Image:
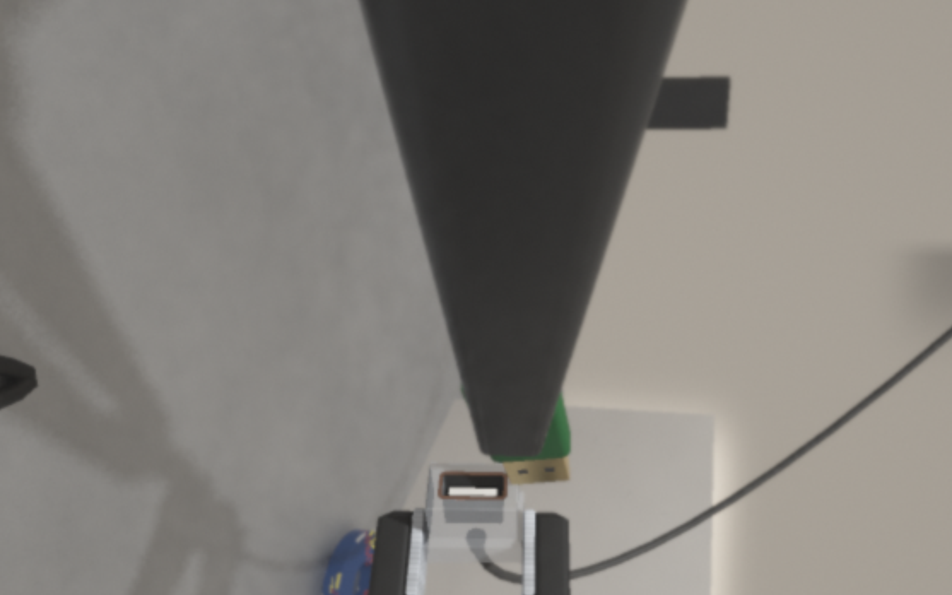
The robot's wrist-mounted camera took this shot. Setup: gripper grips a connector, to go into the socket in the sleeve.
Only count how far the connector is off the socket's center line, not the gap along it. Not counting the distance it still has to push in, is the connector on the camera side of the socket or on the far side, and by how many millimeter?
On the far side, 1 mm.
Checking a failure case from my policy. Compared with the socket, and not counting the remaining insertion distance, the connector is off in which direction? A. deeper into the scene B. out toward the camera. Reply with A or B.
A
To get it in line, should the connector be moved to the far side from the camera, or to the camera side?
To the camera side, 1 mm.
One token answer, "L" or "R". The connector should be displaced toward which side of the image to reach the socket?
L
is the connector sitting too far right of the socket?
yes
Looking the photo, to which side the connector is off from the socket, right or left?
Right
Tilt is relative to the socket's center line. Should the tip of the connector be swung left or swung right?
It should be swung left.
